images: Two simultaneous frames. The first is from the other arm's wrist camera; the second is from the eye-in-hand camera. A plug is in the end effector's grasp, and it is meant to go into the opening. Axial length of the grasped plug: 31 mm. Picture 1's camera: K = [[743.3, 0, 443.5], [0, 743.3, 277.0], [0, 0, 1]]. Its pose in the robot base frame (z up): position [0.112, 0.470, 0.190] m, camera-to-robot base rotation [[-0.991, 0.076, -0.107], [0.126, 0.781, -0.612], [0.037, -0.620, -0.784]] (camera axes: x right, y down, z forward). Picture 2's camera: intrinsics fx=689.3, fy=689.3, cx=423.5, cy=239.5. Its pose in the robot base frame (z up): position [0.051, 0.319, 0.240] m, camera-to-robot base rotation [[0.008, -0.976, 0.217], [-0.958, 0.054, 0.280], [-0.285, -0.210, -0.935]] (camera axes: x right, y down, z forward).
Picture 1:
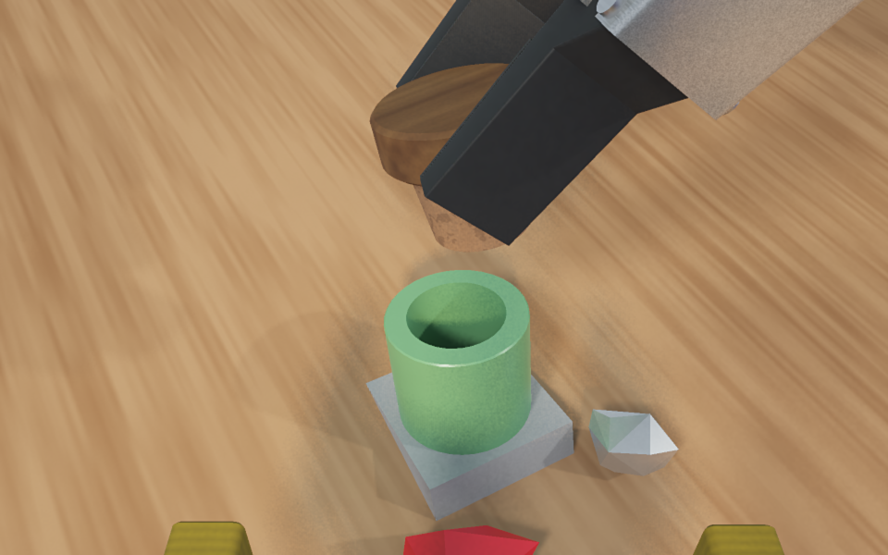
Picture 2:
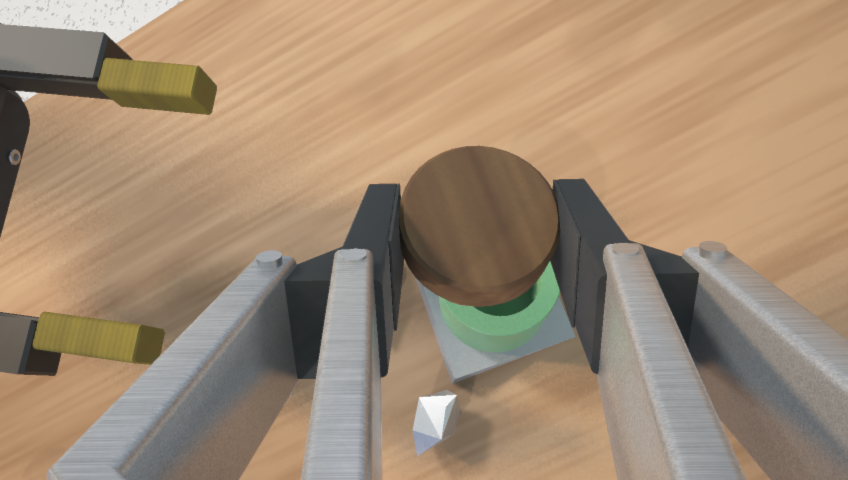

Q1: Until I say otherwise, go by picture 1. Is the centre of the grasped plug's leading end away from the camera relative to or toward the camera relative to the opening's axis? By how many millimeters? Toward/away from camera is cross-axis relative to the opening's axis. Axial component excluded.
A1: Toward, 10.2 mm

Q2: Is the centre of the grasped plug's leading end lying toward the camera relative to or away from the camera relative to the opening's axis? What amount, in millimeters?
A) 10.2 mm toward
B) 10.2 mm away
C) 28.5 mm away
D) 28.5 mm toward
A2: A

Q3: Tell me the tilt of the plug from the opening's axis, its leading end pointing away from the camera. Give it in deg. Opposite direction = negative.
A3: -3.9

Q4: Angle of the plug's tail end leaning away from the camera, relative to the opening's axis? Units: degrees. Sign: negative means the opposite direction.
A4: +3.9

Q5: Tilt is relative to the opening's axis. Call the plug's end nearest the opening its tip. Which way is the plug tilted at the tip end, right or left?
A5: Right

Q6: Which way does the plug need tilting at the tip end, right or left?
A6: Left
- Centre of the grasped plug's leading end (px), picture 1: (482, 224)
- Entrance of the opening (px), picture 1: (456, 313)
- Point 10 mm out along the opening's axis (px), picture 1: (453, 284)
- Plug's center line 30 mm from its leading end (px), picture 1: (455, 99)
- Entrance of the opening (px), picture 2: (499, 274)
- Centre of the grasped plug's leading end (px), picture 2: (467, 265)
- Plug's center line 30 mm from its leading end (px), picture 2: (480, 215)
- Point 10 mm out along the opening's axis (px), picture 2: (501, 265)
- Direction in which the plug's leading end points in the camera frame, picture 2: [-0.04, 0.41, 0.91]
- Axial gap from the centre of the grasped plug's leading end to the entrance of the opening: 34.8 mm
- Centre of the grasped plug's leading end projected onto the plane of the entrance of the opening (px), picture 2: (464, 295)
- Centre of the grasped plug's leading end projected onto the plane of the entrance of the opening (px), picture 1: (489, 337)

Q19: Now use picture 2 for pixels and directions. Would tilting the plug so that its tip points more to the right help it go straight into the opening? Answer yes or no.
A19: yes

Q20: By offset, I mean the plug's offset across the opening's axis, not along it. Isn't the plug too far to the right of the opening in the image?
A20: No

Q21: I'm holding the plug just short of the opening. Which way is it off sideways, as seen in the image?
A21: Left.
